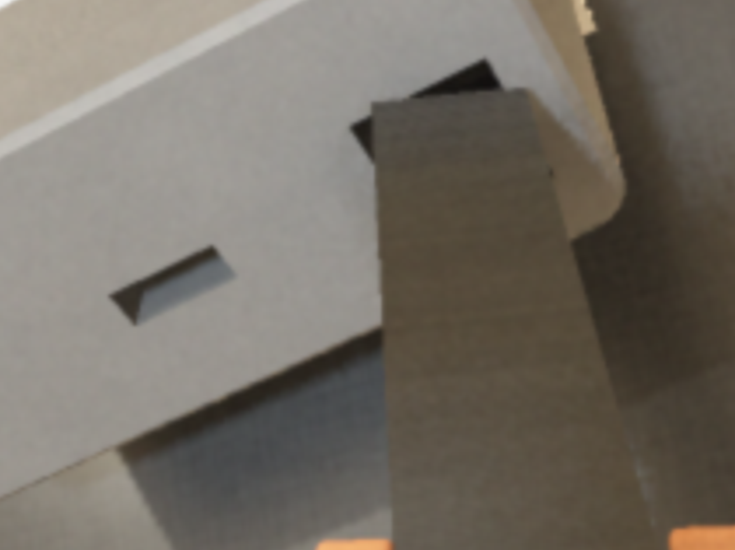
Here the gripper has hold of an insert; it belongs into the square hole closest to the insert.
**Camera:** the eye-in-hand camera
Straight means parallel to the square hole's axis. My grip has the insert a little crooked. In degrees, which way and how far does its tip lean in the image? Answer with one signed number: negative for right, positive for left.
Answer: 2°

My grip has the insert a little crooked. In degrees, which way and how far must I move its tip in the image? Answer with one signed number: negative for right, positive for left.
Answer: -2°

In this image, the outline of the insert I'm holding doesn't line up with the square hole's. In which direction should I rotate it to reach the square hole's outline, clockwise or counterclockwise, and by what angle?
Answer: Counterclockwise, 24°.

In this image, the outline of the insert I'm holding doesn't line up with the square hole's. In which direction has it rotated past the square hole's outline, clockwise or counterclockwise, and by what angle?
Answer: Clockwise, 24°.

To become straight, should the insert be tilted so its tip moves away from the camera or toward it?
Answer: It should be tilted so its tip moves toward the camera.

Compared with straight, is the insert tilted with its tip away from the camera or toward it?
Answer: It's tilted with its tip away from the camera.

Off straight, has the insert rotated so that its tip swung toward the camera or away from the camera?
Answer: Away from the camera
